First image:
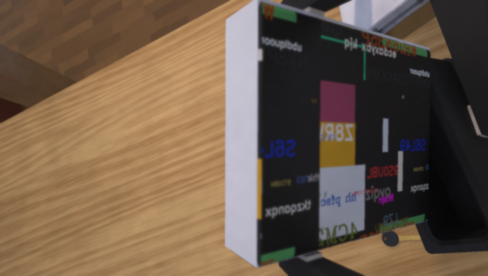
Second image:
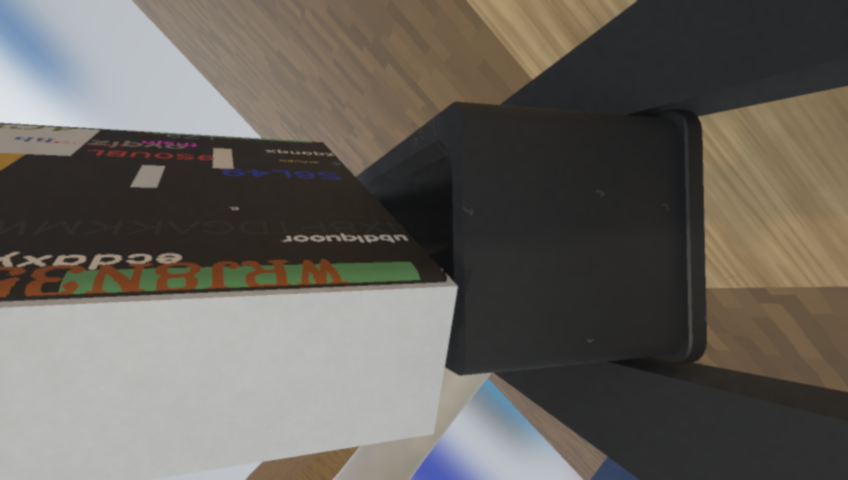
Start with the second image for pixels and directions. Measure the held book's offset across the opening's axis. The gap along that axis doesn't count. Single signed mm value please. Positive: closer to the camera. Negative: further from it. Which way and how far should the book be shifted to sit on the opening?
-11.1
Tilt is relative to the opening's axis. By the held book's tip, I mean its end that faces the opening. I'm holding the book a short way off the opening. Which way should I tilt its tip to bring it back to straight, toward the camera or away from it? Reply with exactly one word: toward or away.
toward
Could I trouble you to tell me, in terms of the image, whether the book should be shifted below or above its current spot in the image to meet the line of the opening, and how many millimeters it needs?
Below, 0.8 mm
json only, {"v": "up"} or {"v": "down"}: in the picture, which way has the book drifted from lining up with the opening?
{"v": "up"}
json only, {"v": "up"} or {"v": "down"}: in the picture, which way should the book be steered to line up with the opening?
{"v": "down"}
